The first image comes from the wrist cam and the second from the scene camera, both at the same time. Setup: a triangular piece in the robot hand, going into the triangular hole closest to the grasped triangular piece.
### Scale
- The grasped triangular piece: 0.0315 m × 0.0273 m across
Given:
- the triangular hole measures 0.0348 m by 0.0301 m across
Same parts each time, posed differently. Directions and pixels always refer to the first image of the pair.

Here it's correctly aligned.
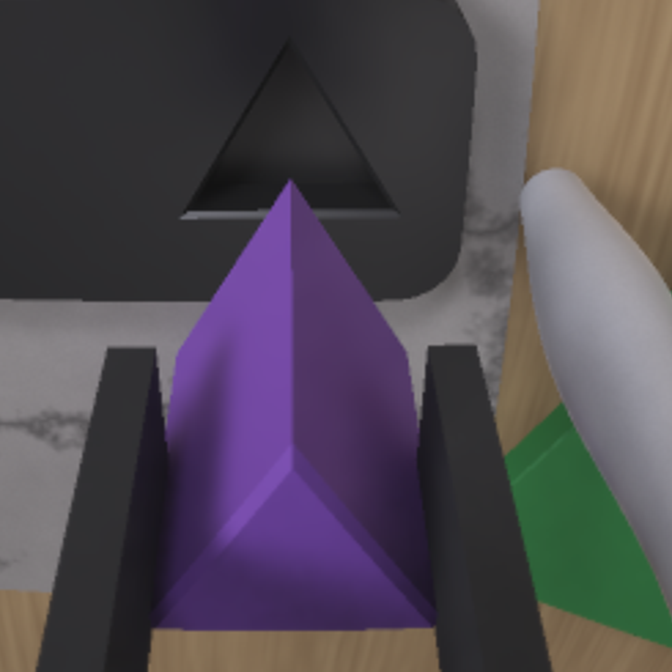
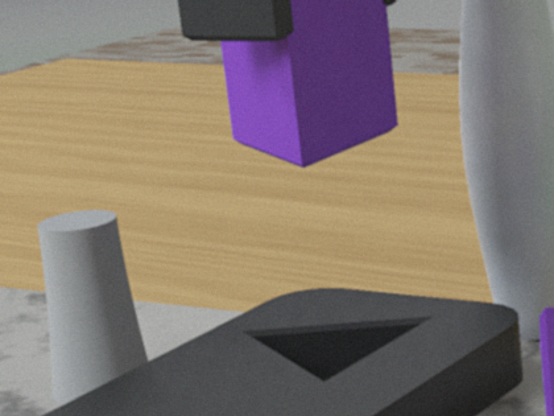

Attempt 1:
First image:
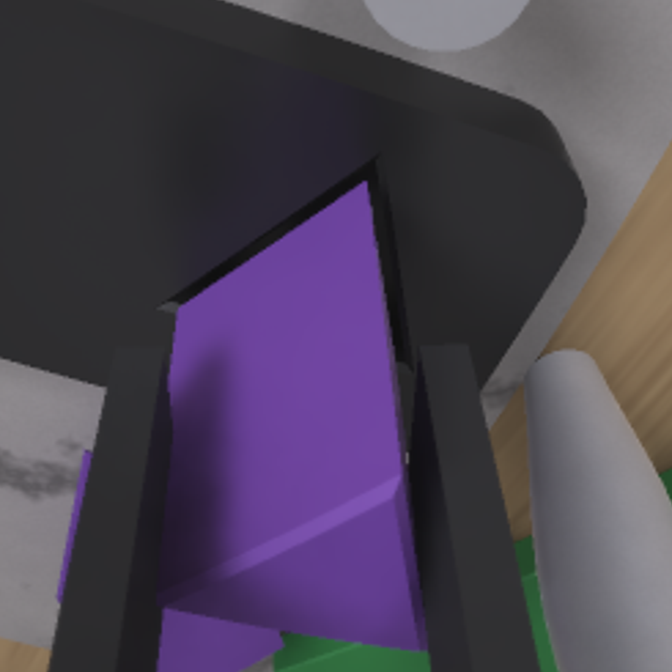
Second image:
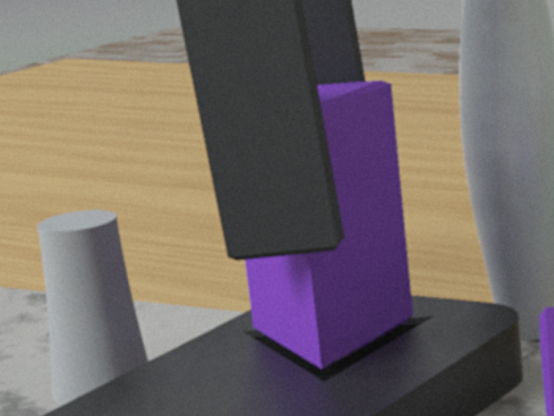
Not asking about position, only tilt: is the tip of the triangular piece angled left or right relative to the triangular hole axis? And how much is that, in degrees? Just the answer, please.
0 degrees
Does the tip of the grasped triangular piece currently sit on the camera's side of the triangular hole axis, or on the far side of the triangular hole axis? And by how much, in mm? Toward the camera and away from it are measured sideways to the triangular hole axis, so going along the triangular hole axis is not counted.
Camera's side, 0.5 mm
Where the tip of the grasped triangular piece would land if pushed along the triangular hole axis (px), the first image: (313, 283)
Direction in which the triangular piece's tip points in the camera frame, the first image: [0.00, -0.52, 0.86]
